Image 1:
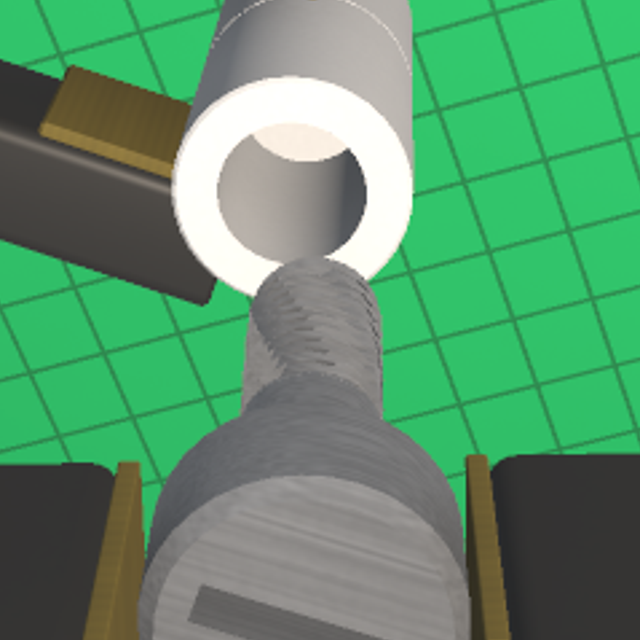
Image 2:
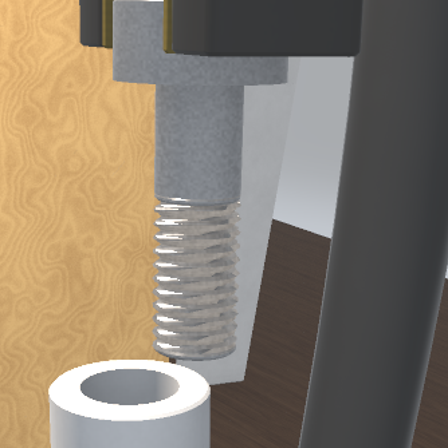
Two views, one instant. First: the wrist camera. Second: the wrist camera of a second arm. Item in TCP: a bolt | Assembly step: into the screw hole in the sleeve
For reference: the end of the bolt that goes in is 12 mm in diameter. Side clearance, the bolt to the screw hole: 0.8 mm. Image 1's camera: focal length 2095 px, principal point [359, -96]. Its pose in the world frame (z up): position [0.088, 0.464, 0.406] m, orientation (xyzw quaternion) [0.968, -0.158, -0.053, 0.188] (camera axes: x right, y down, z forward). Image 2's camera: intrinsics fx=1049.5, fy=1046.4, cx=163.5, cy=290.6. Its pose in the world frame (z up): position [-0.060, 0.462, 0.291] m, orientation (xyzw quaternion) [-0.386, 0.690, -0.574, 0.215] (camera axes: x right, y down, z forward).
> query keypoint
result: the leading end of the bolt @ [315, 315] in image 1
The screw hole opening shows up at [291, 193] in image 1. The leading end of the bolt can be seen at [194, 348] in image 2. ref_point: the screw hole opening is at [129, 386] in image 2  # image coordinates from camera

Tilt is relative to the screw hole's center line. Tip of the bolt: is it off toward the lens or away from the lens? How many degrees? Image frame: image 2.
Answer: Toward the lens, 2.0°

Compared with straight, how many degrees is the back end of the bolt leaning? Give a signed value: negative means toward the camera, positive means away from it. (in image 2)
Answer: +2.0°

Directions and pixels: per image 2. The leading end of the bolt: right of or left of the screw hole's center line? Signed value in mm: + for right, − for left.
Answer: +9

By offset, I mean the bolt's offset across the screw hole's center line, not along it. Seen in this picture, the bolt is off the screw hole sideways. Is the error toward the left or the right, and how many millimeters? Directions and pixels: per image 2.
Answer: Toward the right, 9 mm

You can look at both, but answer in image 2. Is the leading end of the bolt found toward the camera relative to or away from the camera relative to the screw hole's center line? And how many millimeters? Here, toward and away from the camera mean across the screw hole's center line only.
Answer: 5 mm away

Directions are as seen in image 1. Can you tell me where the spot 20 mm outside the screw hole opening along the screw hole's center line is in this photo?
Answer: [278, 286]

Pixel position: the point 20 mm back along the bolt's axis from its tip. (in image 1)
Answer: [311, 427]

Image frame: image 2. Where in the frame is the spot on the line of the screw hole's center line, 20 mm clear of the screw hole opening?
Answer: [128, 242]

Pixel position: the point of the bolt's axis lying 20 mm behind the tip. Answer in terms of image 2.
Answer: [197, 207]

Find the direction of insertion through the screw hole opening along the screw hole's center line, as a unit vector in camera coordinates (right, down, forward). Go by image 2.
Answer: [0.00, 0.96, 0.28]

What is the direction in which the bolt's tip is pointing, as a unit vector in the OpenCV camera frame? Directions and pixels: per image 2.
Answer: [-0.01, 0.97, 0.25]

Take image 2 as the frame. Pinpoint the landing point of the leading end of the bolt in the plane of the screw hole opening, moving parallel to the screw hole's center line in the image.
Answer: [194, 371]

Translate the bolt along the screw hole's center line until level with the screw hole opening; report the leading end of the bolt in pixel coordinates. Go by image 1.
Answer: [316, 298]
